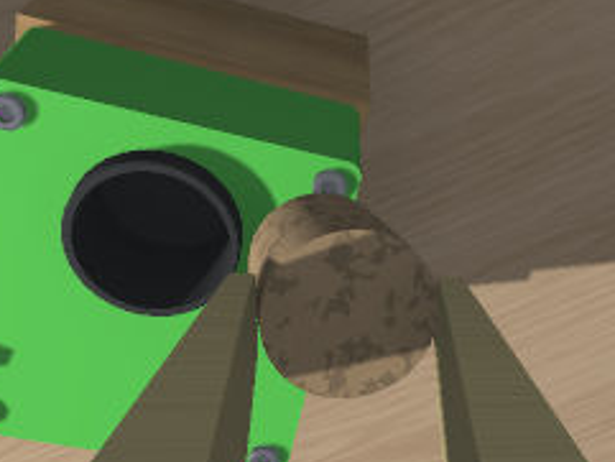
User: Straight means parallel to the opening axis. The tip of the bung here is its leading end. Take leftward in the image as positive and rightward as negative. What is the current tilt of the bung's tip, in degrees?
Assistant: 10°
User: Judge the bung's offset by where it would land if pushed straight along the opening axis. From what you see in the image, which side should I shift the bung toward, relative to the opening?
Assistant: The left
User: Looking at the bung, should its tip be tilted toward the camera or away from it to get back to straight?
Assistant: toward
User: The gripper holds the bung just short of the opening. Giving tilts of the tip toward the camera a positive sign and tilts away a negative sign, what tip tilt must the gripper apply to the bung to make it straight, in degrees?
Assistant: +9°
